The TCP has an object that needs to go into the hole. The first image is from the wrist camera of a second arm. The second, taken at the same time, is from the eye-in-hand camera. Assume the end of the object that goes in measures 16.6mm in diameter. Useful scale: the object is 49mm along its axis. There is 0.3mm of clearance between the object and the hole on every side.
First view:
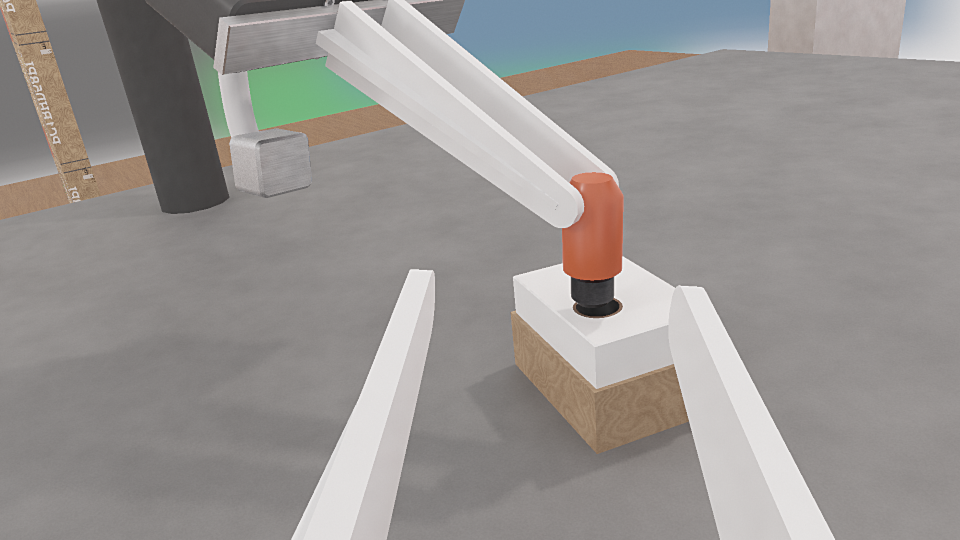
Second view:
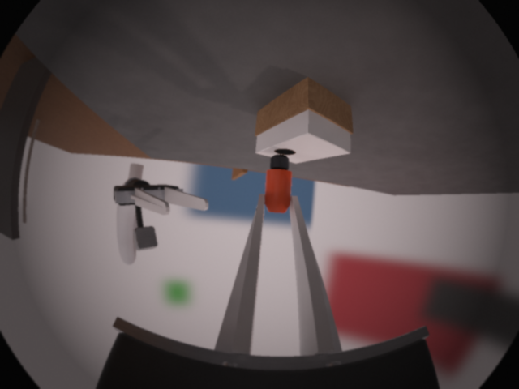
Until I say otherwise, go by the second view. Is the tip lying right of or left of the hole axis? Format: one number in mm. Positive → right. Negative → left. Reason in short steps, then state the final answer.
Tip at [279, 156], hole at [285, 151]
Gap along the axis ≈ 4.2 mm
Pushed straight in, it lands at [280, 151]
Its miss has a component of 4.7 px left
Scale that way ≈ 1.12 px/mm
Offset = 4.7 / 1.12 = 4.2 mm
Answer: -4.2
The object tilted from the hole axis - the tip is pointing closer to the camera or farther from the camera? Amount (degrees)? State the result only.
Closer, 1 degree
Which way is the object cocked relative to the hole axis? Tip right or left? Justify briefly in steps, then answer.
Tip at [279, 156]
30 mm back along its center line: [278, 189]
If it were straight, that would be at [277, 189]
The difference has a component of 1.0 px right
At about 1.15 px/mm, that's 1.0 / 1.15 = 0.9 mm
Its back end leans asin(0.9 / 30) = 2° that way, so its tip points left
Answer: Left
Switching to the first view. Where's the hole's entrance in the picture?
[597, 306]
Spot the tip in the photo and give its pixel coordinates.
[592, 301]
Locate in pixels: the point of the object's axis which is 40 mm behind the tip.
[592, 202]
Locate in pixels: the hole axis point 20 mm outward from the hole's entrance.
[595, 260]
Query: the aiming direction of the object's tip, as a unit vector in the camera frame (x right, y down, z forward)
[0.06, 0.91, 0.40]
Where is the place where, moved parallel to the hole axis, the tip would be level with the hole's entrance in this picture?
[592, 311]
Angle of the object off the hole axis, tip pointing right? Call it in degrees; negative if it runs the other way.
-2
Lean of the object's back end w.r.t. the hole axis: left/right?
Right
